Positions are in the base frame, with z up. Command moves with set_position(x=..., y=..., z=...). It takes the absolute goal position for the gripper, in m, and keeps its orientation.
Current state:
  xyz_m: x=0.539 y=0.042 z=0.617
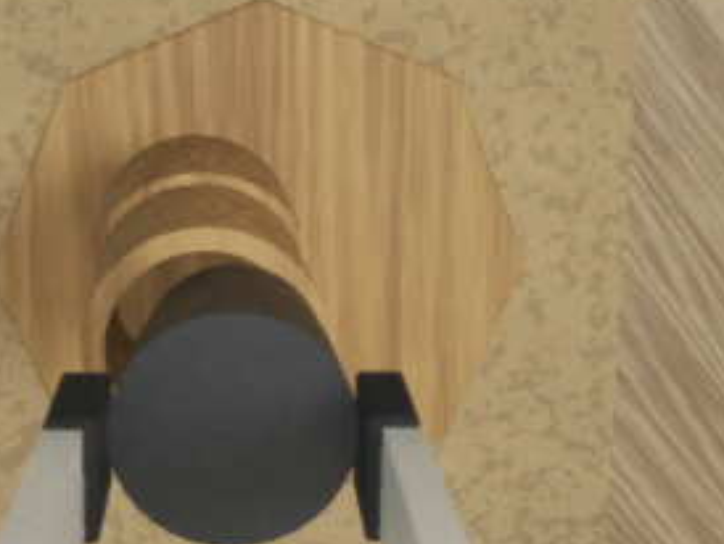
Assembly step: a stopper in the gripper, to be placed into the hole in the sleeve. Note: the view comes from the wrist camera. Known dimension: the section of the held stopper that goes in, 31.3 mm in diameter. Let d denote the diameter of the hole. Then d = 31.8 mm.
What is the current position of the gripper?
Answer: x=0.539 y=0.042 z=0.617
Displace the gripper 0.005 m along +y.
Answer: set_position(x=0.539, y=0.047, z=0.617)
